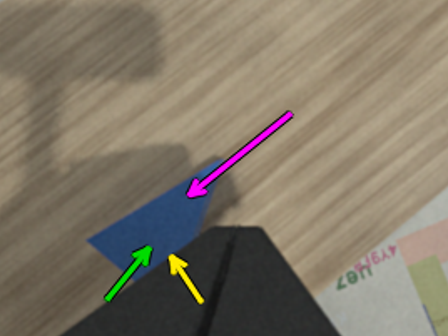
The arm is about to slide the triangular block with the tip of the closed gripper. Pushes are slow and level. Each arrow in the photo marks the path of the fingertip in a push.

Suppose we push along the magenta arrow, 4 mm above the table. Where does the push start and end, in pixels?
From [289, 114] to [190, 194]

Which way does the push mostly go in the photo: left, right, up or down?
left

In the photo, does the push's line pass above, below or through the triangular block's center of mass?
Above it

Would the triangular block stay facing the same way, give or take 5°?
No.
